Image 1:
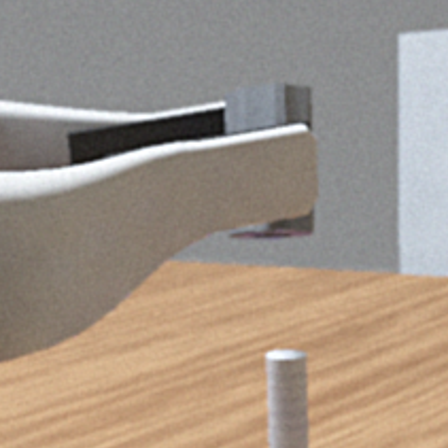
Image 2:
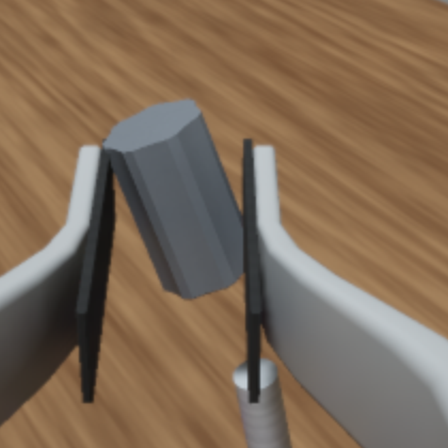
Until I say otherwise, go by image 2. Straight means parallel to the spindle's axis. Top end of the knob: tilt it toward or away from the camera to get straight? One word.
toward

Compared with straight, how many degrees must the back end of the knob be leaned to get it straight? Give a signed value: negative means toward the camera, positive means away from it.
-6.5°

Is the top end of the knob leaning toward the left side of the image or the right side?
Left side

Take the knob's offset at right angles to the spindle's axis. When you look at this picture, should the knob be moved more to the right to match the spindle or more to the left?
right

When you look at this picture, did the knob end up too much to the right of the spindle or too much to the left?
left
